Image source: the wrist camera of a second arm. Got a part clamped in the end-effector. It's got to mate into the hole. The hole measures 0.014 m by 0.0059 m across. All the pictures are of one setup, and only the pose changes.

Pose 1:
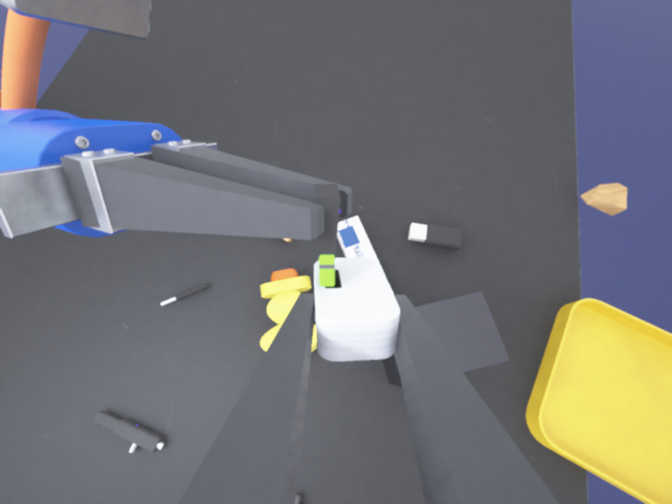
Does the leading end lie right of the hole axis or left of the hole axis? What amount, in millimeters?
2 mm left
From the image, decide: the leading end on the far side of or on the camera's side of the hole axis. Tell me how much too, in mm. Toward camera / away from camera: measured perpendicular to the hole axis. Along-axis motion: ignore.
2 mm to the camera's side
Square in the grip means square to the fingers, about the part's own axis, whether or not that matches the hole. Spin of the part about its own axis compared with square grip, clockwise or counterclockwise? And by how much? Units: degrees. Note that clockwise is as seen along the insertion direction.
29.7 deg counterclockwise
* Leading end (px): [326, 277]
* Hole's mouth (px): [332, 278]
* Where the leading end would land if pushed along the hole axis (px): [326, 280]

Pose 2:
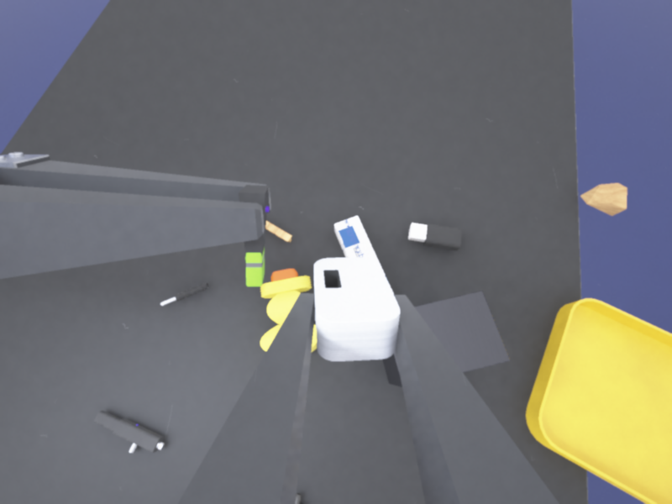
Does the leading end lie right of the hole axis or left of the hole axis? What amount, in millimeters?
29 mm left
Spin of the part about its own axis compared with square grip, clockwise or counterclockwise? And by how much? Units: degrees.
2.5 deg counterclockwise
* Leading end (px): [256, 279]
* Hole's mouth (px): [332, 278]
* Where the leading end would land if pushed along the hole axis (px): [256, 281]

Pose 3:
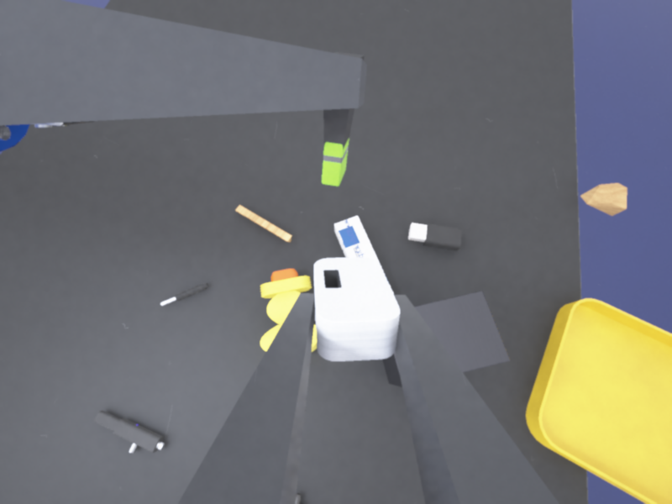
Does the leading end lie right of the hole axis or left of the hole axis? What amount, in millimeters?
0 mm
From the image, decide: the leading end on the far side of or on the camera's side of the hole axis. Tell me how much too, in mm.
5 mm to the camera's side
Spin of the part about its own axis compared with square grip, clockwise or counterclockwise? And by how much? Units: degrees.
13.8 deg clockwise
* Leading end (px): [334, 177]
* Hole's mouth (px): [332, 278]
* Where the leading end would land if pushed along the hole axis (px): [332, 285]

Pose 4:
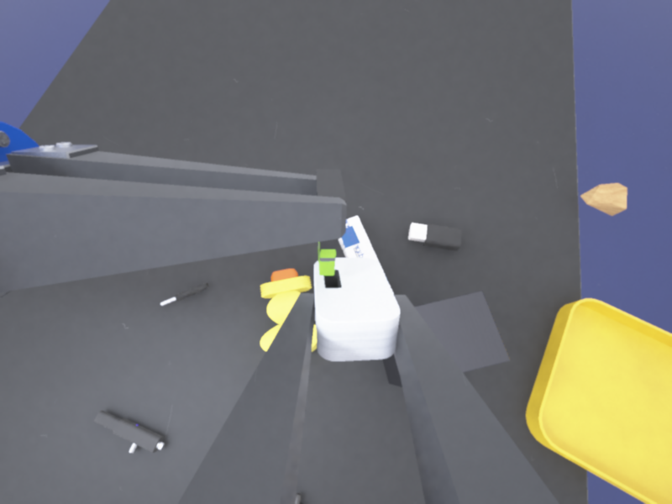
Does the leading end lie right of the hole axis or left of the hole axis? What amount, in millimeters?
2 mm left
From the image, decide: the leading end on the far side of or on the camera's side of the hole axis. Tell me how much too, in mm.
0 mm
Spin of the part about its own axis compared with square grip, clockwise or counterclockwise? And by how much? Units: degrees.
0.2 deg counterclockwise
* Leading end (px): [325, 263]
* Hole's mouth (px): [332, 278]
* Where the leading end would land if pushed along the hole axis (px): [325, 279]
